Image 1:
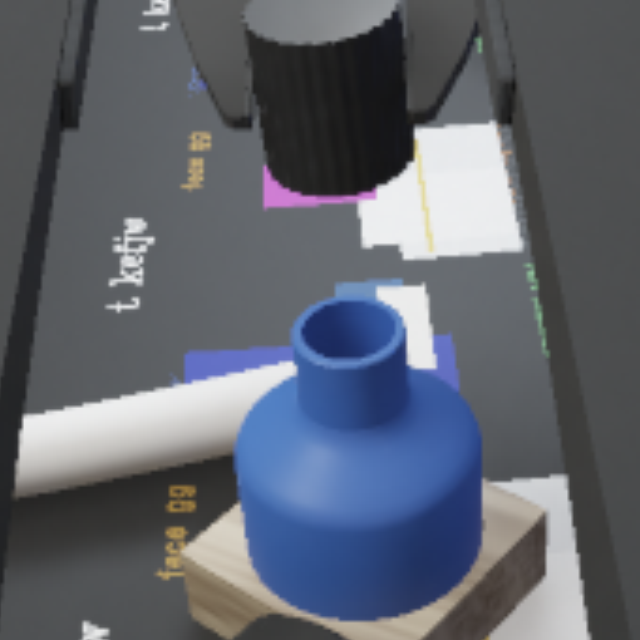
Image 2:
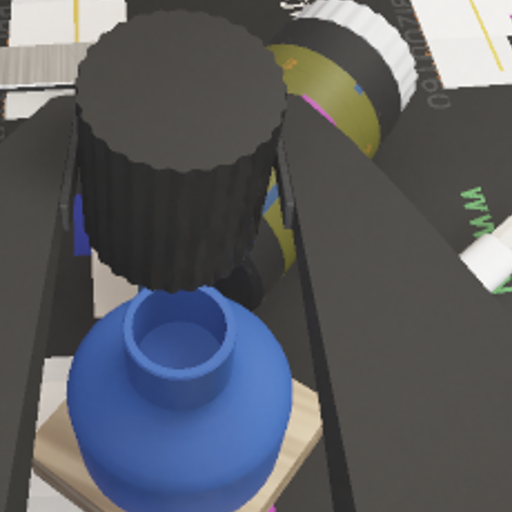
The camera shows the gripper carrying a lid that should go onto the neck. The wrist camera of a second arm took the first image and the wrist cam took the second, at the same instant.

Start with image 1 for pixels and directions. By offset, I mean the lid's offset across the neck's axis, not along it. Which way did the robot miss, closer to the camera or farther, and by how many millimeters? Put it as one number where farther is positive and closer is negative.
+1 mm

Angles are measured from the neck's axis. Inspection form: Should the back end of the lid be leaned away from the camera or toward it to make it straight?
The back end should be leaned 1.6° toward the camera.

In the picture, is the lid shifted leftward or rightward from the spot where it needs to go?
It's shifted rightward.

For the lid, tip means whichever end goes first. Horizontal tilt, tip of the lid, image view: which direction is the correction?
Left

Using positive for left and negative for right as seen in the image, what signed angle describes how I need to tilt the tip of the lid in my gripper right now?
2.9°

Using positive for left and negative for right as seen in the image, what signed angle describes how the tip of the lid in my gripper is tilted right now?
-2.9°
